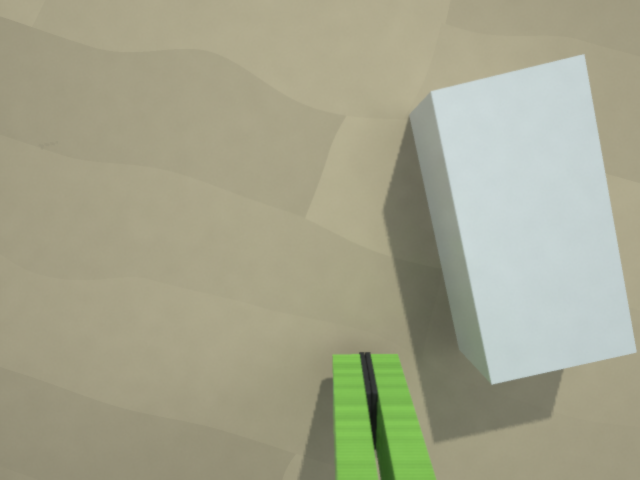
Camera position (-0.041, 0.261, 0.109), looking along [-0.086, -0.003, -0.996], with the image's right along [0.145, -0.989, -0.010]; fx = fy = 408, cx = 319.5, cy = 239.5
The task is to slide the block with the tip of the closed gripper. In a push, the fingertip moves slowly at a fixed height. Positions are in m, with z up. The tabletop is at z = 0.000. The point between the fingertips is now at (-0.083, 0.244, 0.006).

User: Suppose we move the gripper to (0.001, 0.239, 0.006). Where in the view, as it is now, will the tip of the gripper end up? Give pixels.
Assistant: (438, 46)

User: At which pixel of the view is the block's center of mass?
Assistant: (512, 222)

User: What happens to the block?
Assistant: It slides, and turns clockwise by about 20° (seen from above).

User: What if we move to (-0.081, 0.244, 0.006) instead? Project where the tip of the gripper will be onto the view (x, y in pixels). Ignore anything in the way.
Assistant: (365, 370)
